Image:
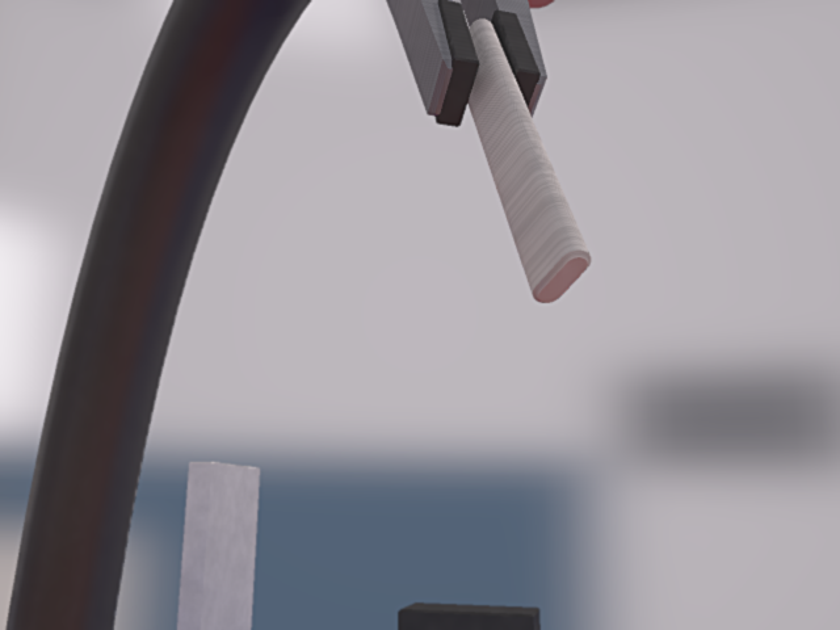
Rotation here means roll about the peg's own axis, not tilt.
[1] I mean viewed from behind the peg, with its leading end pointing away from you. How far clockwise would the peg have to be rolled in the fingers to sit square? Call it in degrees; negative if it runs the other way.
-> 19
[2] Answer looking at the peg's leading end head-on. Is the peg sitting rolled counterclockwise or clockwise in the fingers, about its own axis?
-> clockwise
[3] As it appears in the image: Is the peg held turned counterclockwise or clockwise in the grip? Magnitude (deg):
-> clockwise, 19°
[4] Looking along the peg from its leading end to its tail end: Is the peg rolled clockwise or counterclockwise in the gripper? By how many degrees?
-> clockwise, 19°
